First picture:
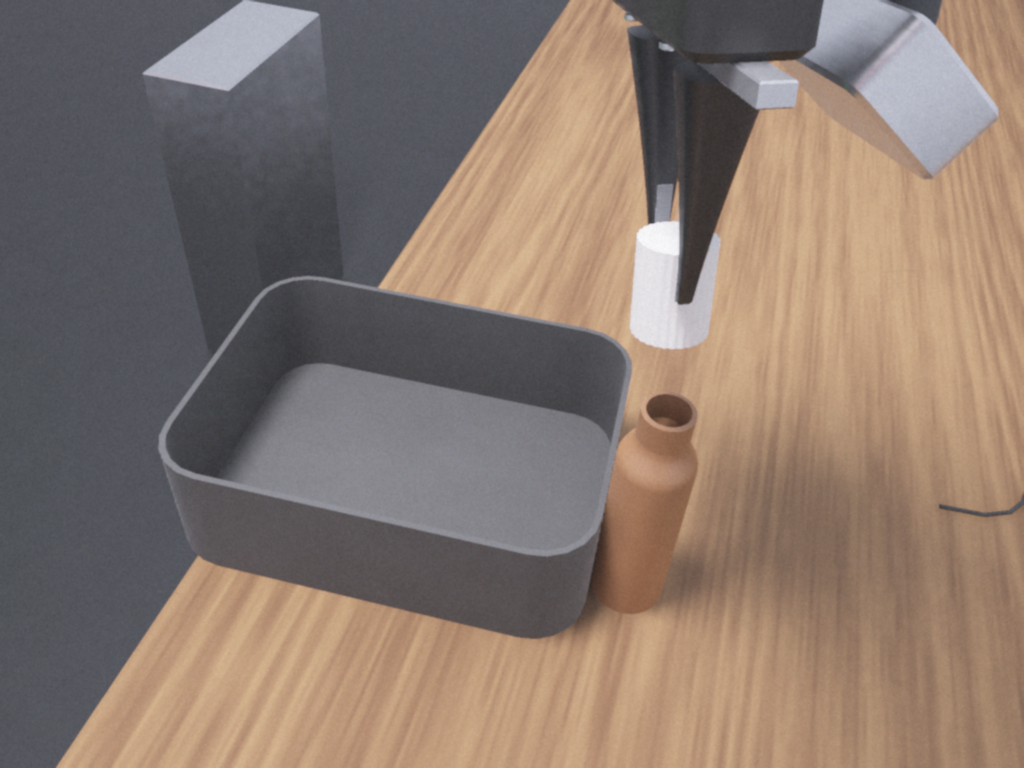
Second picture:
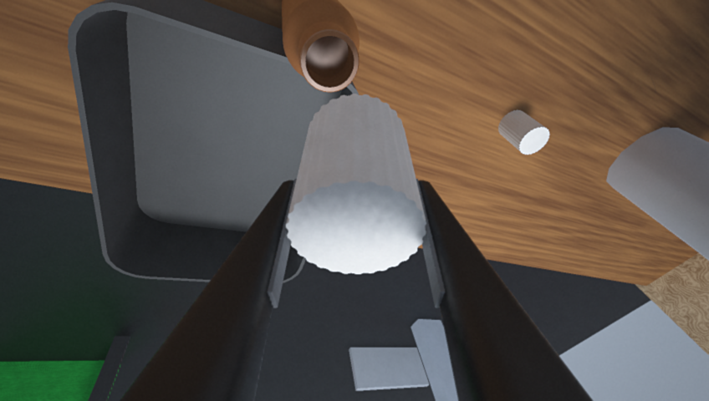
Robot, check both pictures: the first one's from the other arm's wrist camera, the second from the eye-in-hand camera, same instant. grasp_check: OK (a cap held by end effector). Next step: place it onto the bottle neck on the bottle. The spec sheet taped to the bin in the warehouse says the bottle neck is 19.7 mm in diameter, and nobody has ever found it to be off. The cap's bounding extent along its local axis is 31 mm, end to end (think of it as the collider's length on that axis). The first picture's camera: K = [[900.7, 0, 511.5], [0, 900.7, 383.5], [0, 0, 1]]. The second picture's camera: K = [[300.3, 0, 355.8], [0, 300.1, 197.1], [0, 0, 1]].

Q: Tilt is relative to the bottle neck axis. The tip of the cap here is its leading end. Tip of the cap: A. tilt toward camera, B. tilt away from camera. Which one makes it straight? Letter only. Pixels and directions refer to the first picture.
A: B

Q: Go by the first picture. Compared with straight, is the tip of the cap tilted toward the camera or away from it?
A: The tip is tilted 9.3° toward the camera.

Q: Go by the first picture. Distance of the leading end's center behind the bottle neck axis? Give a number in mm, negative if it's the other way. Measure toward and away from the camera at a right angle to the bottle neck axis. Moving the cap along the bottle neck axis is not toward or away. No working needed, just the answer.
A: -4.3

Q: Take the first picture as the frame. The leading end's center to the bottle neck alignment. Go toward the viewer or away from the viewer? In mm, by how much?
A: 4.3 mm away

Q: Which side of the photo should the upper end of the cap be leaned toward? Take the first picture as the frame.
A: The right.

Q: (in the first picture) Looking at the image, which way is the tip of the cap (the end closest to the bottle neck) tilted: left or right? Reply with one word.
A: right

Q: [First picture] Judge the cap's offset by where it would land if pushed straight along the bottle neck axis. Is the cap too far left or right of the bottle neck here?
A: left

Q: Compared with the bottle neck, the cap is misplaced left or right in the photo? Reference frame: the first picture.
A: Left
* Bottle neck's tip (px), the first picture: (669, 410)
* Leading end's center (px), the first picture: (668, 329)
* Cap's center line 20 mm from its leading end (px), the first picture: (674, 271)
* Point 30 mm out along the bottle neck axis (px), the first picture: (685, 345)
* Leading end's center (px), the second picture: (356, 140)
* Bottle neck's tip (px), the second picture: (330, 63)
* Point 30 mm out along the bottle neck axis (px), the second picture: (344, 98)
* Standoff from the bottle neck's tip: 38.4 mm
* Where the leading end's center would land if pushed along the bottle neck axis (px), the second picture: (335, 85)
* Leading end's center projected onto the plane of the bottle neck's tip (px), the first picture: (649, 414)

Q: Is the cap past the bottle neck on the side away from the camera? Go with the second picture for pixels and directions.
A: Yes
